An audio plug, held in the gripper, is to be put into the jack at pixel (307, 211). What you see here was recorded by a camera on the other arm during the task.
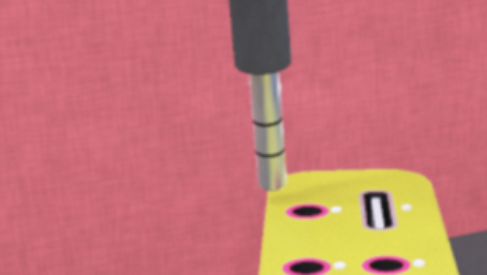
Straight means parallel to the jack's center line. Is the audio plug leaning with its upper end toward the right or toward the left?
Its upper end is leaning toward the left.

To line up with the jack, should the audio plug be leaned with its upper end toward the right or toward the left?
Its upper end should be leaned toward the right.

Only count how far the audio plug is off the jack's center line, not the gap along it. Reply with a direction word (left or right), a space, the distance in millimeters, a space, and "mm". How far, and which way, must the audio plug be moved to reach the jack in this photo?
right 7.3 mm

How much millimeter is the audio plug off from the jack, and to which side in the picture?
7.3 mm to the left

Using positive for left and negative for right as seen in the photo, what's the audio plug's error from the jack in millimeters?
+7.3 mm

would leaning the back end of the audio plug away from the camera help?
yes

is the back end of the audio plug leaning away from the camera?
no

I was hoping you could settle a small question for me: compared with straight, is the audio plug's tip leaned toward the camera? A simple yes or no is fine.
No

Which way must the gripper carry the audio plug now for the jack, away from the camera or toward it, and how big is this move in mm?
Toward the camera, 6.4 mm.

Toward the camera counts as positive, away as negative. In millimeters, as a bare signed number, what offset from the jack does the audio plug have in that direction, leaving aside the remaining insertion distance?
-6.4

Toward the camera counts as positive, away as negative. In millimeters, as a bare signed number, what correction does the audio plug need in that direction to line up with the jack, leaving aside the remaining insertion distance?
6.4
